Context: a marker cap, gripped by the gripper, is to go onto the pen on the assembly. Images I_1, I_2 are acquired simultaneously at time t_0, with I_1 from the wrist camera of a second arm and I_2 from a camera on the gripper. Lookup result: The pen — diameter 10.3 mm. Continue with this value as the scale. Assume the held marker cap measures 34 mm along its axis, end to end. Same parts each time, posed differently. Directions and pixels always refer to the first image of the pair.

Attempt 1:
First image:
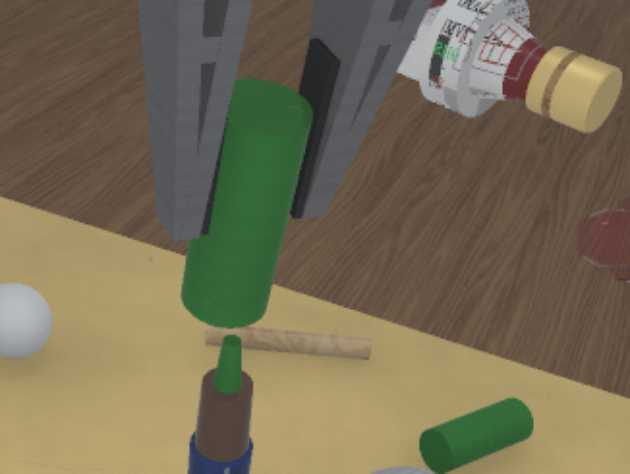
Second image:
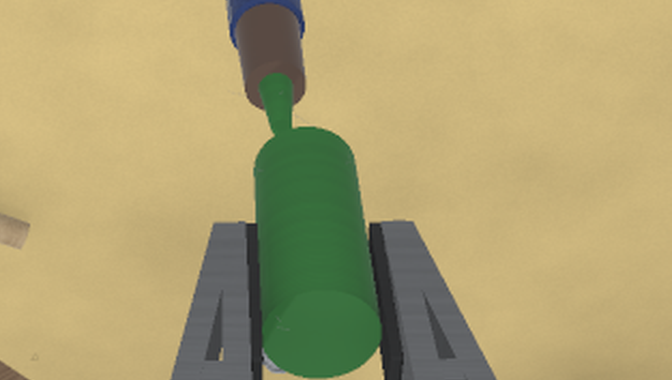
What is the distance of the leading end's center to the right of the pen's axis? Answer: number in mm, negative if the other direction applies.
-2.0
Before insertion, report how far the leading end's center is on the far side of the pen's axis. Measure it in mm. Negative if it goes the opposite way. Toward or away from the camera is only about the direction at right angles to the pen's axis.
-1.2
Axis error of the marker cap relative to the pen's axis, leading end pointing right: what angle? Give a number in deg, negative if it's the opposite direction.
-5

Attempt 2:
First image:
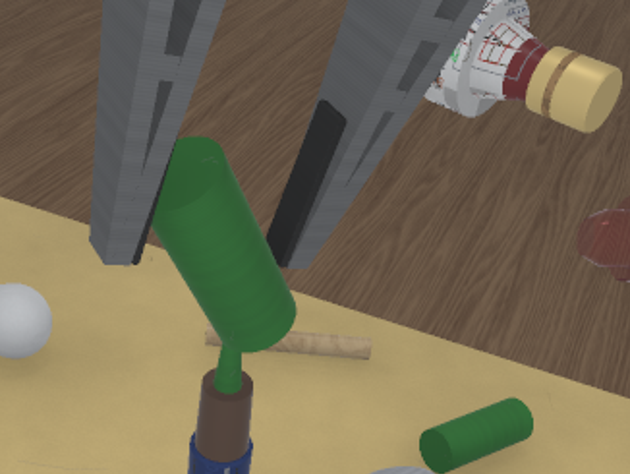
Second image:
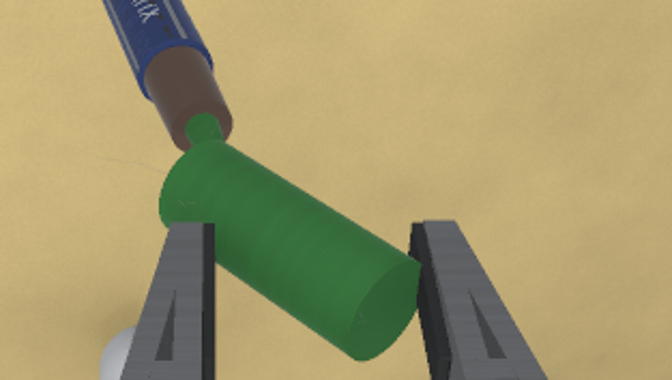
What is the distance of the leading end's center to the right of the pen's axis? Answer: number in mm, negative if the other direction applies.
+3.8
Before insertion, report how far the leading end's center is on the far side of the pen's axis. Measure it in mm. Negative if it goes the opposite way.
+2.2
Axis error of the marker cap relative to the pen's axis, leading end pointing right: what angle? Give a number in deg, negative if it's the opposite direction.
+24
